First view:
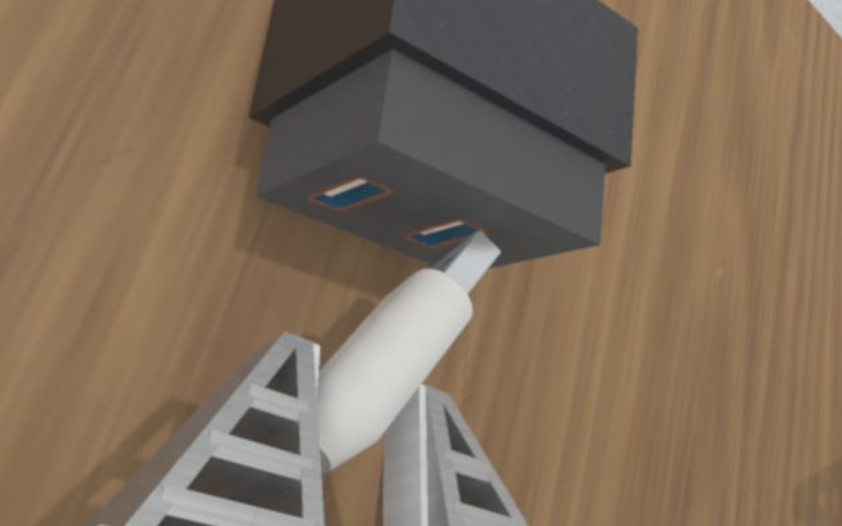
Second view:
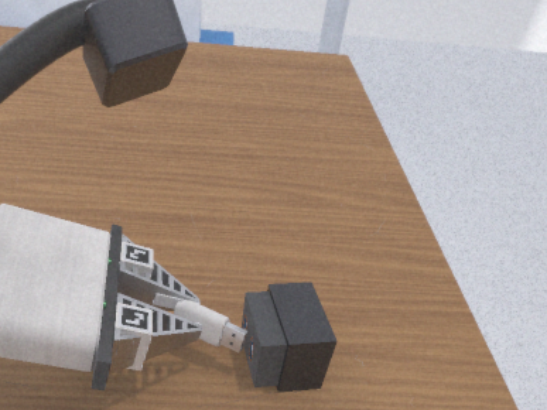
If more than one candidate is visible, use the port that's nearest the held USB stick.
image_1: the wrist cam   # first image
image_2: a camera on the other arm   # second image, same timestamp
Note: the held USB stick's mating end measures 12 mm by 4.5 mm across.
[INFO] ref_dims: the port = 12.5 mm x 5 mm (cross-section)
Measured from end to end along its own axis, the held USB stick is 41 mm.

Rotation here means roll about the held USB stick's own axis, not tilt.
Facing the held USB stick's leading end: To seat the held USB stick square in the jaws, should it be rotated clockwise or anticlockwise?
Anticlockwise
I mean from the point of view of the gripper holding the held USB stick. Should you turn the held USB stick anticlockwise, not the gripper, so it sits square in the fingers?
No
